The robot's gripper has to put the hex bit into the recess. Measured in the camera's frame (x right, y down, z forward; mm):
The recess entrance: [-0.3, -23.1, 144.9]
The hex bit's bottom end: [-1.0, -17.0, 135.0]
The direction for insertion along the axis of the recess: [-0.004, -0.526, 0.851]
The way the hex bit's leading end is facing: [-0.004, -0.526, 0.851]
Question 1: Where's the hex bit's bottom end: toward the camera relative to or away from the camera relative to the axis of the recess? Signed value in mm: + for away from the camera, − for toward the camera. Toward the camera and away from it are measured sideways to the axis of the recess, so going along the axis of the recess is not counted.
0.1
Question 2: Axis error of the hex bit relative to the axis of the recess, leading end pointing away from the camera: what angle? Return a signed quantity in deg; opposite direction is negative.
0
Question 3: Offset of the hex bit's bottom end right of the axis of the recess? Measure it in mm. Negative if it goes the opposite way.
-0.8
